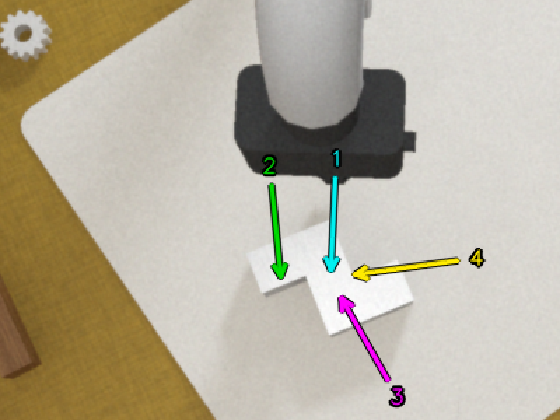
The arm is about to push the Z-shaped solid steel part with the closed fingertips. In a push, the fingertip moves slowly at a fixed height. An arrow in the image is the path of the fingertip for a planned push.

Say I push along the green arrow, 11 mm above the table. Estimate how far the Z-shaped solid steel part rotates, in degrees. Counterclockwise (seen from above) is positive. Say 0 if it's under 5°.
22
